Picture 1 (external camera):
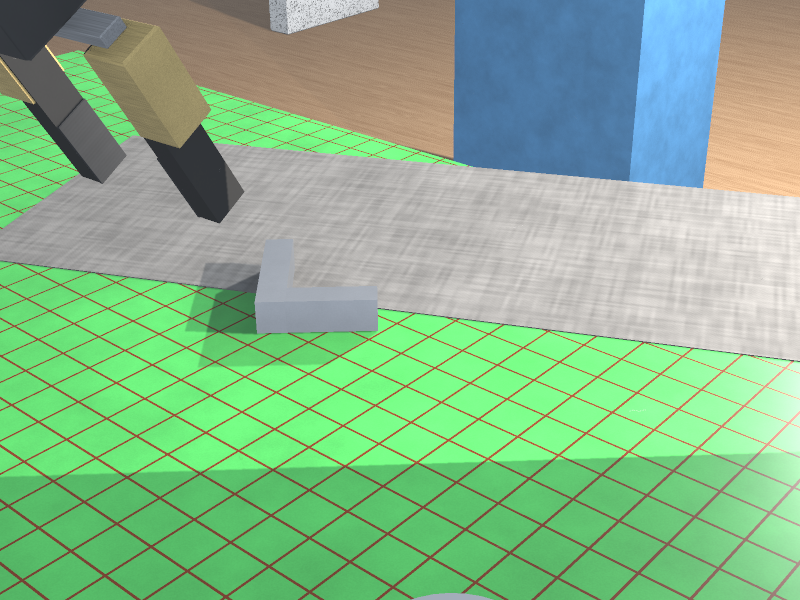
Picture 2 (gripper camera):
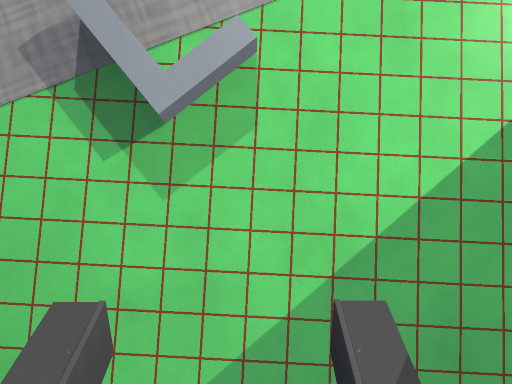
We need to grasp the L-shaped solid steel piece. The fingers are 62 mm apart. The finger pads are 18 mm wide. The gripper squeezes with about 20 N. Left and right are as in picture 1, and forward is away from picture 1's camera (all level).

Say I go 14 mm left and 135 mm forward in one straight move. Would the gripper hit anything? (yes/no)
no
